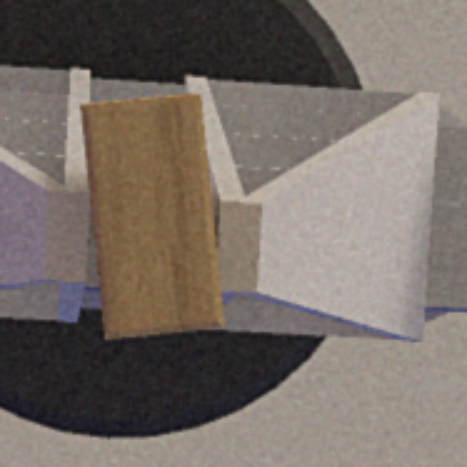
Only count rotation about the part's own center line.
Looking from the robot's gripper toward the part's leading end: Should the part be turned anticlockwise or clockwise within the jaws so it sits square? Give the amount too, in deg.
9 degrees anticlockwise

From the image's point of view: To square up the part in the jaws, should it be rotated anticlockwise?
No

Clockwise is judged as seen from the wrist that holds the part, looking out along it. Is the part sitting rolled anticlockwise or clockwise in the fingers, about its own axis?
Clockwise

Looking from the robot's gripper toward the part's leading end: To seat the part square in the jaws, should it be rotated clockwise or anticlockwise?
Anticlockwise
